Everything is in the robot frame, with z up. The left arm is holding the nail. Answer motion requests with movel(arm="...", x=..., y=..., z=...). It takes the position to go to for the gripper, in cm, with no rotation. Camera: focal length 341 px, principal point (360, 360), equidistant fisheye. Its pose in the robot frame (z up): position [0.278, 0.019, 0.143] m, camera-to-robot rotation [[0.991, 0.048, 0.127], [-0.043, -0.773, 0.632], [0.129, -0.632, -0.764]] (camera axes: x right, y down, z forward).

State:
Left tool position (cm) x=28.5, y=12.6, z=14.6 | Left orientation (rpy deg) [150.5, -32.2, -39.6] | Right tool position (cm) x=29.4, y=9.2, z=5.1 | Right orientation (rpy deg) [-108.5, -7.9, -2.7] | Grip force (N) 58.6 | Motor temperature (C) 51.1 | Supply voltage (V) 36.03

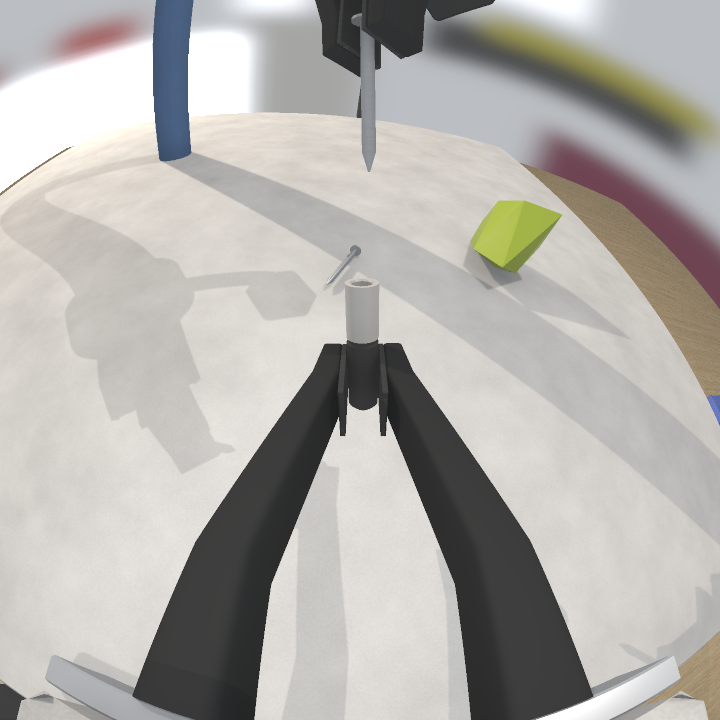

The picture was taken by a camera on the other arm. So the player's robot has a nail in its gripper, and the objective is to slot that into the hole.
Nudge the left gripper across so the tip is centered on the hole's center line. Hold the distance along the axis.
movel(arm="left", x=28.2, y=12.4, z=14.7)

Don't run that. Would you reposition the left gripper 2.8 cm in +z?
movel(arm="left", x=28.5, y=12.6, z=17.4)

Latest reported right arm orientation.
[-108.5, -7.9, -2.7]
